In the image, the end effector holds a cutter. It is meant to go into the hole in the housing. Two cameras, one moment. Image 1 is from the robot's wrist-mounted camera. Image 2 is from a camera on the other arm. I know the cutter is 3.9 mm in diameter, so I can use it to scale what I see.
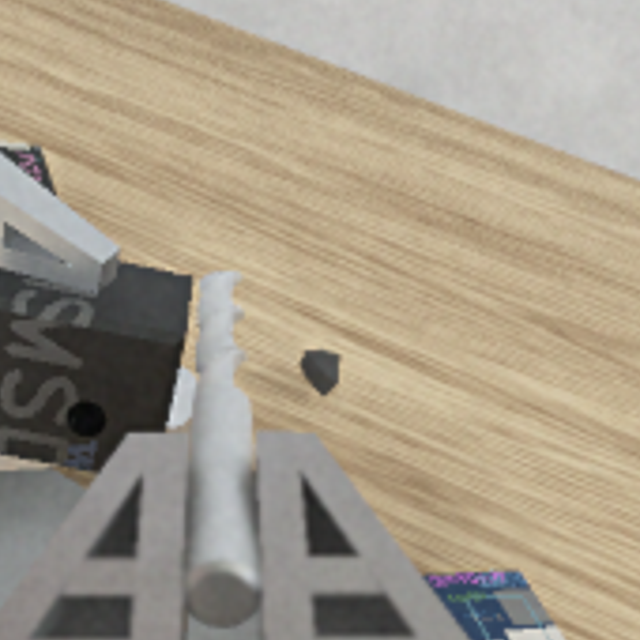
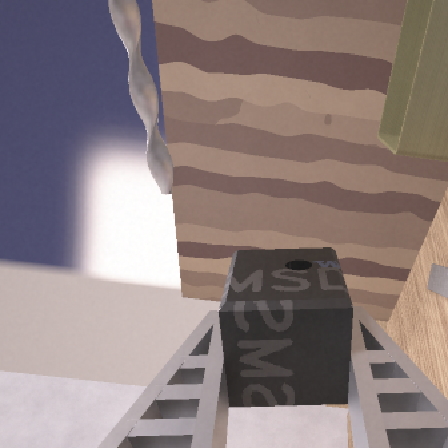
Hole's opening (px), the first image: [86, 419]
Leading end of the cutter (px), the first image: [220, 280]
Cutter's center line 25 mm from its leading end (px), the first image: [221, 385]
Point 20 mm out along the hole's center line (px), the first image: [58, 523]
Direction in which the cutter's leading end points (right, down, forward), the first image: [-0.01, -0.42, 0.91]
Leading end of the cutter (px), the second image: [166, 192]
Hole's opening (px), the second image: [298, 265]
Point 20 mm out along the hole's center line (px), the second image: [297, 124]
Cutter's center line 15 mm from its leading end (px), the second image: [143, 89]
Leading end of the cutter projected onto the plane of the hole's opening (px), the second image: [175, 246]
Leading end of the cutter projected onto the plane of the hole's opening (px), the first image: [223, 245]
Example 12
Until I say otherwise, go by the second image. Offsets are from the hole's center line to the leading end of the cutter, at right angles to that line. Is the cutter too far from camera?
Yes
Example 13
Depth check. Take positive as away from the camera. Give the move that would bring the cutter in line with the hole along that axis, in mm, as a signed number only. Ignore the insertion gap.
-12.5
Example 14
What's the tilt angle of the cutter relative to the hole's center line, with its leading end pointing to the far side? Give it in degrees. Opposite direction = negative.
-1
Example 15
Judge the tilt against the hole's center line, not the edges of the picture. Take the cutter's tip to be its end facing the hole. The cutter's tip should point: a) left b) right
a
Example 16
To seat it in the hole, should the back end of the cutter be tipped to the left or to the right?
right
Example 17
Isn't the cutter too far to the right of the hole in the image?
No
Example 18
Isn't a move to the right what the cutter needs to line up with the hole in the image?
Yes
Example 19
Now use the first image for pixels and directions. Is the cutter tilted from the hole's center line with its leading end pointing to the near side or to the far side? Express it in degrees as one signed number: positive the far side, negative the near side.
4
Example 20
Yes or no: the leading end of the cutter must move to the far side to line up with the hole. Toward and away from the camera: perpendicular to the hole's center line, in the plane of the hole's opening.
Yes
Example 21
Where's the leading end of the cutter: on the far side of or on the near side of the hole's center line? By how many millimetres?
21.2 mm to the near side
